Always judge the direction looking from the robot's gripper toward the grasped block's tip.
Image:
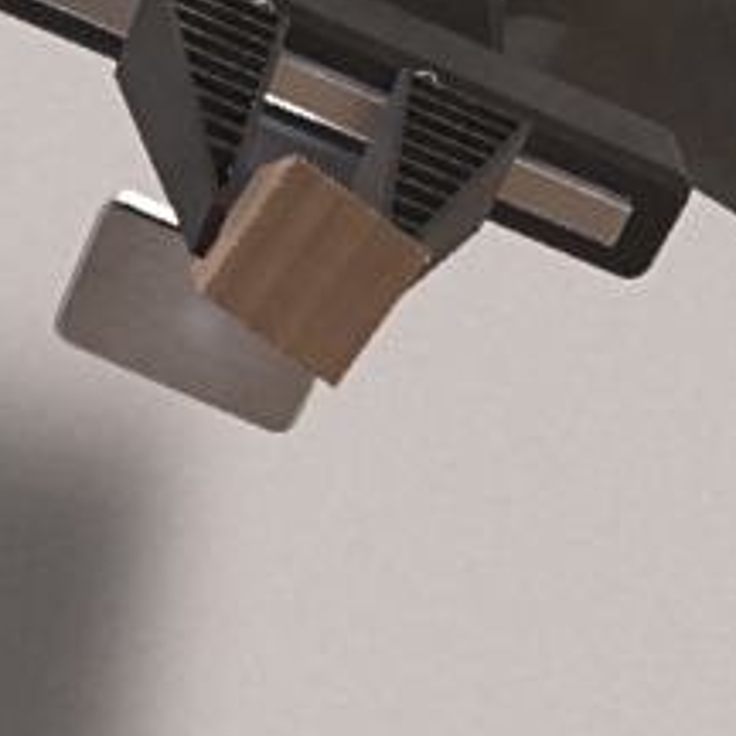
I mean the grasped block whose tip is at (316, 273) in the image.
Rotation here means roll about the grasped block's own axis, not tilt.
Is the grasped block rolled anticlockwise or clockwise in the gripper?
anticlockwise
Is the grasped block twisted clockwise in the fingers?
no
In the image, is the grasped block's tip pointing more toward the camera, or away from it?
toward
